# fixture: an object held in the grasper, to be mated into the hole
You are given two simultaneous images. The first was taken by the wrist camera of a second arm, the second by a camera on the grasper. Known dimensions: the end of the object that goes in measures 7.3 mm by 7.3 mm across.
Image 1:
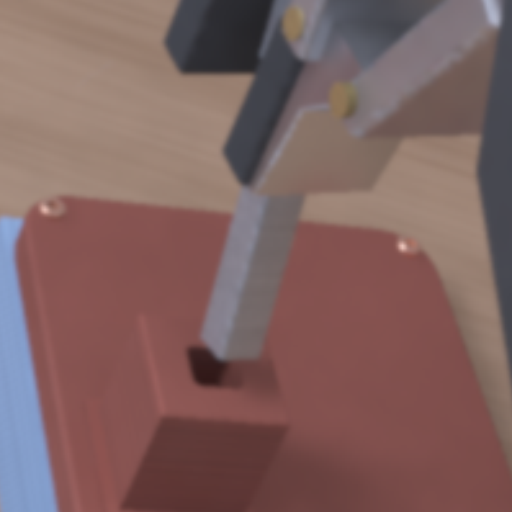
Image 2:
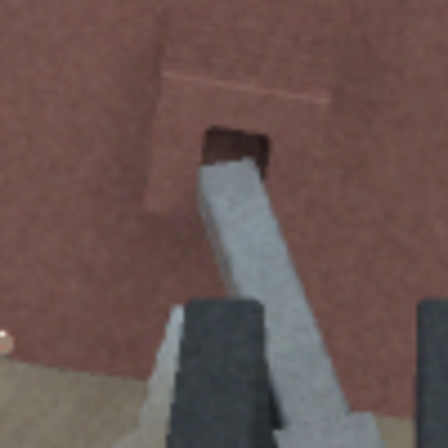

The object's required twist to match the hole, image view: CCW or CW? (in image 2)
CW
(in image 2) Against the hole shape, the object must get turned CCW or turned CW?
CW
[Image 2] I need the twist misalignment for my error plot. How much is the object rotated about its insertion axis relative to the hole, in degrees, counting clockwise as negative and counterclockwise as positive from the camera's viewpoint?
11°
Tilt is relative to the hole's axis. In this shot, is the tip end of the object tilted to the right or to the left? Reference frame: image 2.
It's tilted to the left.
